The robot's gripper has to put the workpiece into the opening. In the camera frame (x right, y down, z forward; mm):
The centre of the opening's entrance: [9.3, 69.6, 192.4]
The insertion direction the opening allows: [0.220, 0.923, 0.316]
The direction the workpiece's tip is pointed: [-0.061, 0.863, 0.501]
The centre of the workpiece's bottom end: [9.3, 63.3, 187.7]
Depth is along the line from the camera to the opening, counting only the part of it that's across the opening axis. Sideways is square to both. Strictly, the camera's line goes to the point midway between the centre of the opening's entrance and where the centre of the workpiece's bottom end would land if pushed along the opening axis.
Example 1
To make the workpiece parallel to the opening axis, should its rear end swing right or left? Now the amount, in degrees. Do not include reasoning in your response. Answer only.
left, 14.5°

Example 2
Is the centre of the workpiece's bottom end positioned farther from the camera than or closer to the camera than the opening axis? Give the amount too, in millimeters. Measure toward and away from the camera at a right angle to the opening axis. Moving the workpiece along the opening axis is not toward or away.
closer, 3 mm

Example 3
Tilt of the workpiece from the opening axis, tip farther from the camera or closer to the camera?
farther

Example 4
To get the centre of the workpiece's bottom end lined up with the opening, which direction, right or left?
left
